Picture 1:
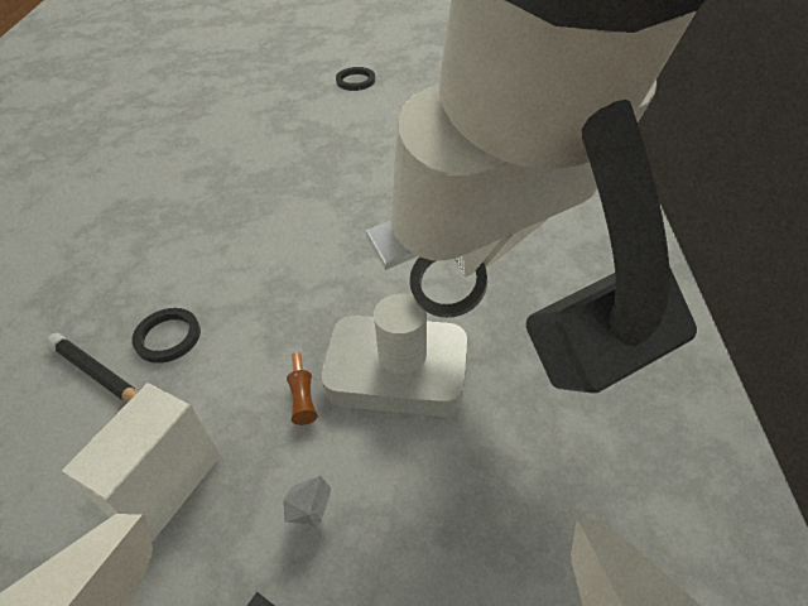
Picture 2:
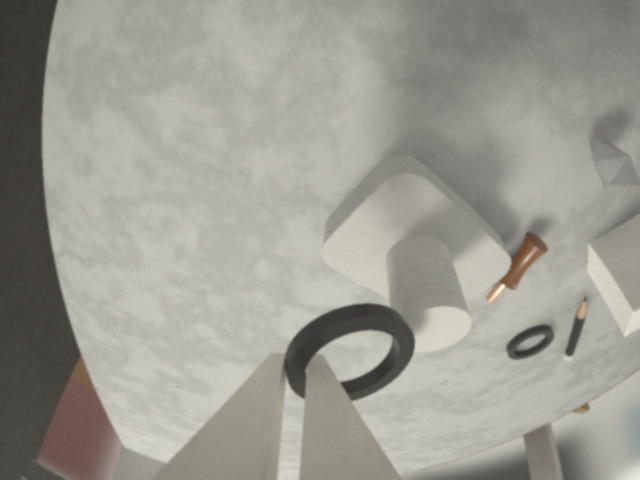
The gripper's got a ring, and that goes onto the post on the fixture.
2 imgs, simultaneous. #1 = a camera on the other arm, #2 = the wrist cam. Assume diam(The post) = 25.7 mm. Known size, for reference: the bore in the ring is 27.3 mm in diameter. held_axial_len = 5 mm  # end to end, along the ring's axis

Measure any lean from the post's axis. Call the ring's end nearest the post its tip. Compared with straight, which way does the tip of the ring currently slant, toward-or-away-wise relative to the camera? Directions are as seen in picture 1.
Away from the camera
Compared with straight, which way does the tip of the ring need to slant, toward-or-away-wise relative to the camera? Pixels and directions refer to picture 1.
Toward the camera
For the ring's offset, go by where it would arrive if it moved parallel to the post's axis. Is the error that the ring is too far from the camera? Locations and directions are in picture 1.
Yes
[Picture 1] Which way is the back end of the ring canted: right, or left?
It's canted left.
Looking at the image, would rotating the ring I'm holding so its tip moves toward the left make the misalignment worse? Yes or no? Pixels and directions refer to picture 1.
No
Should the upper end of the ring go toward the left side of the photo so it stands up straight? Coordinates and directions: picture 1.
No
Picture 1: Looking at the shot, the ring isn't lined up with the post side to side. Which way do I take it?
Left
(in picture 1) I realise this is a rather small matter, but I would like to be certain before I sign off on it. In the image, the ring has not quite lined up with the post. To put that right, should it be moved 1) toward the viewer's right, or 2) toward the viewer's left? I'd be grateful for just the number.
2
